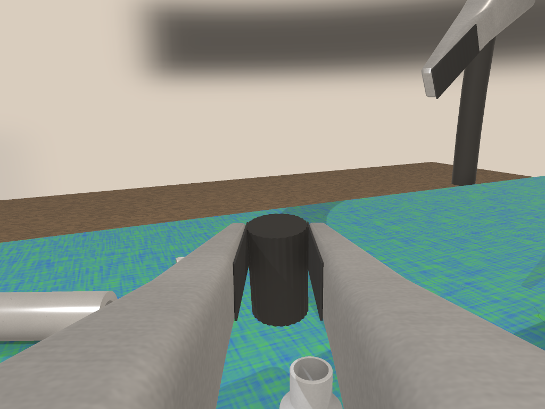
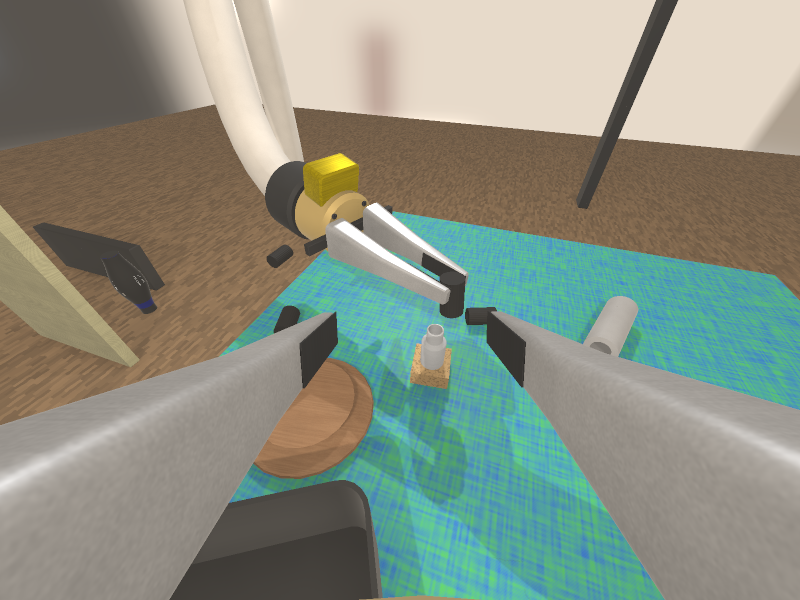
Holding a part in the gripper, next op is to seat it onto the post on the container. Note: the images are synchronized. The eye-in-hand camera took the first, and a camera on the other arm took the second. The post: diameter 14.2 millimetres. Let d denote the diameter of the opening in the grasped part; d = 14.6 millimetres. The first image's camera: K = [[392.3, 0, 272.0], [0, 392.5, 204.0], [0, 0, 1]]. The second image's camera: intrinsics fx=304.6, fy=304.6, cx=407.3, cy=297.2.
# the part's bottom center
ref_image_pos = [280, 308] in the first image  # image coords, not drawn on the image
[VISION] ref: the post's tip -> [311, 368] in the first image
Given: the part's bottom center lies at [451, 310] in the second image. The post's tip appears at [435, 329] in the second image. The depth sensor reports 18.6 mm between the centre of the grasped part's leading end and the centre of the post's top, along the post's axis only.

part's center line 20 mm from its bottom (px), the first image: [278, 255]
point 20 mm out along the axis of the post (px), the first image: [311, 314]
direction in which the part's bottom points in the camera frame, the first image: [0.04, 0.93, 0.35]
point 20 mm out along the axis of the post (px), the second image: [437, 312]
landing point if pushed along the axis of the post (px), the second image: [448, 327]
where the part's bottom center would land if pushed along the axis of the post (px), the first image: [281, 357]
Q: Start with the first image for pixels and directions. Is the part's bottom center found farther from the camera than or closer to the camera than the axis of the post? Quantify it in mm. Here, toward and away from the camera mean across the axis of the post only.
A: 6.0 mm farther
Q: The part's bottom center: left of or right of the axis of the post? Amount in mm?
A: 10.1 mm left
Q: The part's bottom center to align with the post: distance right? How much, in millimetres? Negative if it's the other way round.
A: +10.1
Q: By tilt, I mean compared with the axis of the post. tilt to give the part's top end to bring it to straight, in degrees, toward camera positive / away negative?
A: -7°
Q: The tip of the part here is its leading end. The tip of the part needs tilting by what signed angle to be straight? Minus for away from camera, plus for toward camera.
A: +7°
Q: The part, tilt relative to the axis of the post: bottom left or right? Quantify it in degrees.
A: 1° right
